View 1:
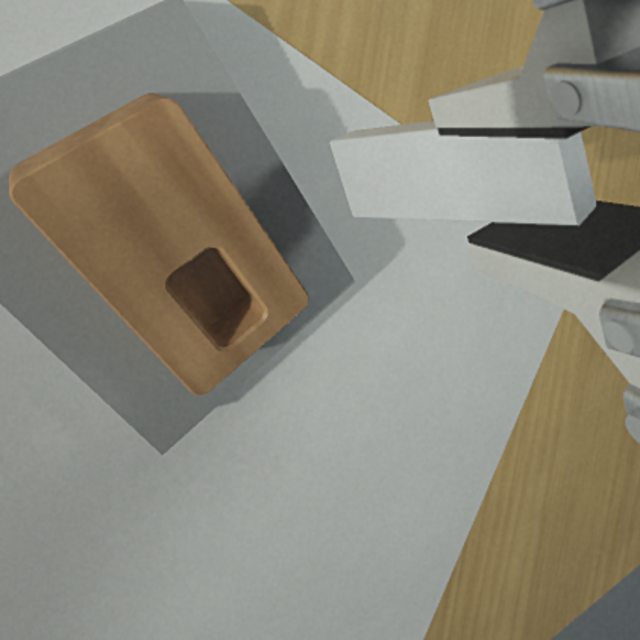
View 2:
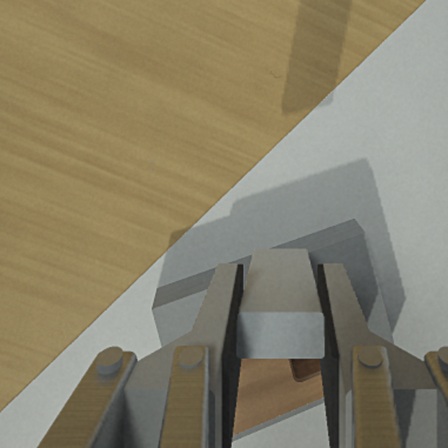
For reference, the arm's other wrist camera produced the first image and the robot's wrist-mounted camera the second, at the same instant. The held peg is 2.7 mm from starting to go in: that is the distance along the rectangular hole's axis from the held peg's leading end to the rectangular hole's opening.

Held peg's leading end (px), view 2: (280, 262)
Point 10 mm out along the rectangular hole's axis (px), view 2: (328, 377)
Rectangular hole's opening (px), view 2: (321, 355)
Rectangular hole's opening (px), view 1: (219, 299)
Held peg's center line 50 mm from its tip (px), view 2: (280, 318)
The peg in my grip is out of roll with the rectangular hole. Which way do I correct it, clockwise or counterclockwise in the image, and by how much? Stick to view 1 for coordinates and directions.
Counterclockwise, by 16°.
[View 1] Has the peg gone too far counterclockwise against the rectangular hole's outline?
No
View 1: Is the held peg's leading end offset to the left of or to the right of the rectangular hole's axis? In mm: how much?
Right, 33 mm
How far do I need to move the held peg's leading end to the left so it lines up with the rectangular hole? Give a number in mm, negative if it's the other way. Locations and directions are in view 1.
33
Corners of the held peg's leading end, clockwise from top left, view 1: (329, 141), (356, 129), (378, 203), (353, 218)
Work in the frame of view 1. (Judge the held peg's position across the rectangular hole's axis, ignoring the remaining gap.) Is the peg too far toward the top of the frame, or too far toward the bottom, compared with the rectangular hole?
Too far toward the top
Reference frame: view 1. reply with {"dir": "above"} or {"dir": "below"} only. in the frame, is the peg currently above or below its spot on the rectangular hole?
{"dir": "above"}
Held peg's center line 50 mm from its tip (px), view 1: (530, 165)
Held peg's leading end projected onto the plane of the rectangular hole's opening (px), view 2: (279, 258)
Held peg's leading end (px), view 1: (354, 173)
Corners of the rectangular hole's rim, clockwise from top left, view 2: (288, 351), (345, 329), (353, 359), (296, 382)
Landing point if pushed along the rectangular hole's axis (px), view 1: (349, 171)
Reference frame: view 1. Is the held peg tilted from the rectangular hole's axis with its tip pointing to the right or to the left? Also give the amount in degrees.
Left, 12°
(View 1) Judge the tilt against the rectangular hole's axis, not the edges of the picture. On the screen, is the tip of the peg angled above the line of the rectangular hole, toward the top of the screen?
No
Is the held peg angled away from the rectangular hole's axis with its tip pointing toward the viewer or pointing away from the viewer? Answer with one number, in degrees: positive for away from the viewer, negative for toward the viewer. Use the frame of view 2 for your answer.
16
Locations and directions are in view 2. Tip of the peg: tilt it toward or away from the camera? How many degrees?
Toward, 16°
